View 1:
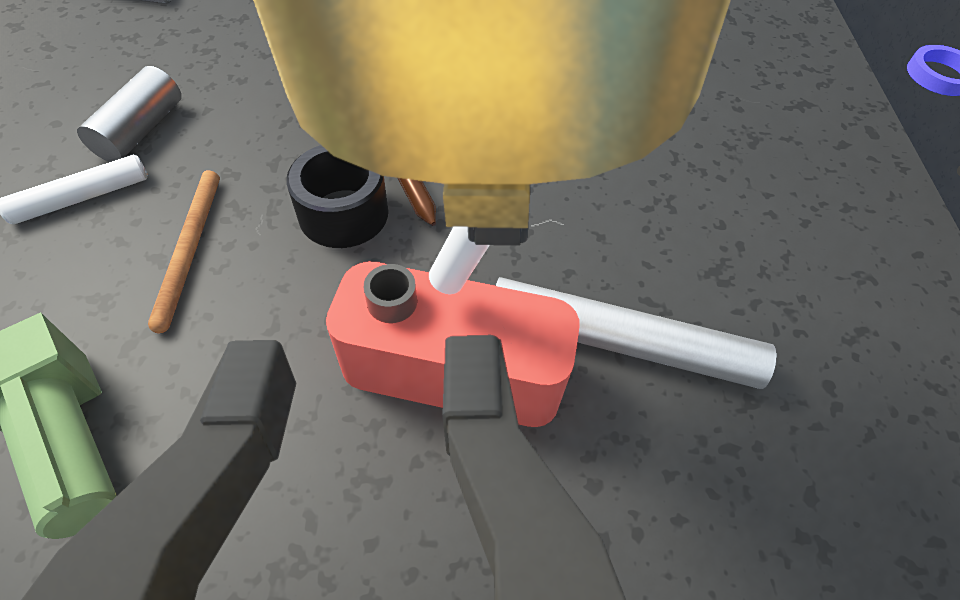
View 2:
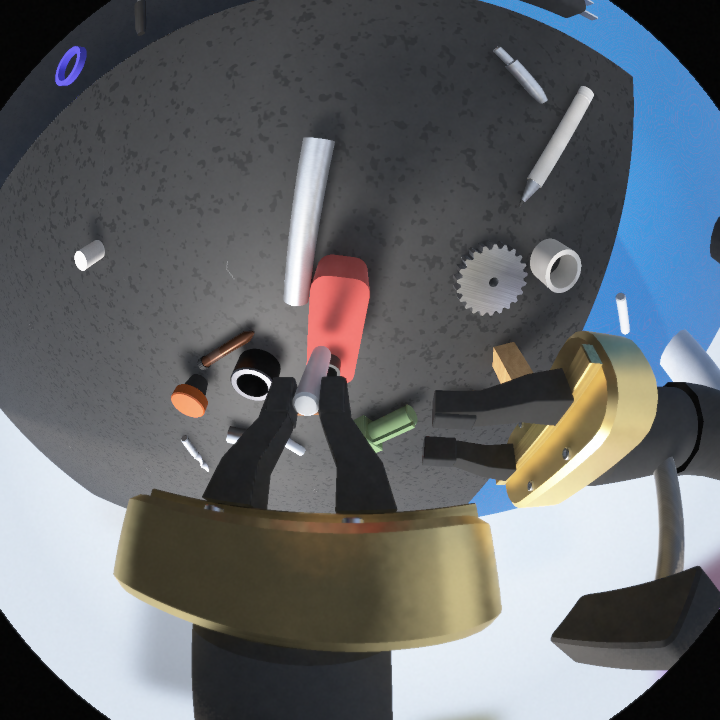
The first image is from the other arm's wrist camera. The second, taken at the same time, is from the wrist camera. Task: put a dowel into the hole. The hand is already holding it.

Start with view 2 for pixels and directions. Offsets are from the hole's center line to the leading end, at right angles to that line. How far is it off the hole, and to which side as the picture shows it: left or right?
4 mm to the left

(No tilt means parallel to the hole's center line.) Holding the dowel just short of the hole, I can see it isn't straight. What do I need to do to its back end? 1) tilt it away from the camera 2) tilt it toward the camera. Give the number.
1

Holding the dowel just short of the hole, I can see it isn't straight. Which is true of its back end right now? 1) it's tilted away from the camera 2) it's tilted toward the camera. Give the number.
2

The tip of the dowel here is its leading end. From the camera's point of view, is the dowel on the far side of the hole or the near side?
The near side

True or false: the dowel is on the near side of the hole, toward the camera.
True

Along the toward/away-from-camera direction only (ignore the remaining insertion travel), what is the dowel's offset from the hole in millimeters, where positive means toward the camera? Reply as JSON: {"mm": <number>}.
{"mm": 15}

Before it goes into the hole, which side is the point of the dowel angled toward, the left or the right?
It's angled toward the right.

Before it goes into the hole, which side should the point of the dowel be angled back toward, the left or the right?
It should be angled back toward the left.
